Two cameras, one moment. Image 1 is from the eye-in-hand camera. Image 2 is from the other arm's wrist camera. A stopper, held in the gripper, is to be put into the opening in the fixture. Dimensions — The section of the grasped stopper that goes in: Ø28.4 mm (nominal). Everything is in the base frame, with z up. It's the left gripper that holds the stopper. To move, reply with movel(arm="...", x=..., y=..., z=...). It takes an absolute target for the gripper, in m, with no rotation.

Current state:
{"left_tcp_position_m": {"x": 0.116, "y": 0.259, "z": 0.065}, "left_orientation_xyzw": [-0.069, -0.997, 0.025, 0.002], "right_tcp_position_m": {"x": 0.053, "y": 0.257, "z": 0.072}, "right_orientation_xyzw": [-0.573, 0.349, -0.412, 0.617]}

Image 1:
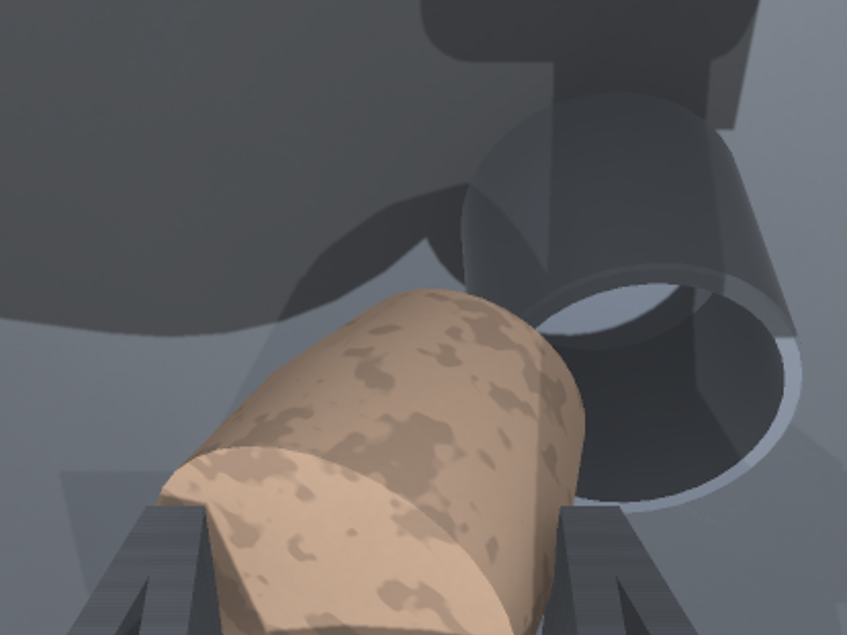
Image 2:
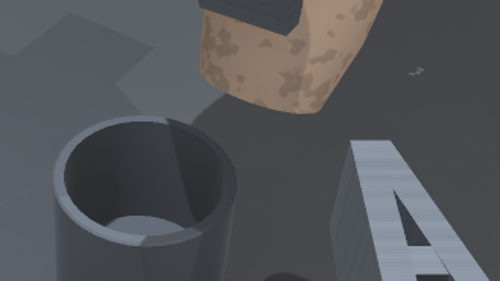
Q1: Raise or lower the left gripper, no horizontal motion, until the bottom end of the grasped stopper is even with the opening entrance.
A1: movel(arm="left", x=0.116, y=0.259, z=0.052)
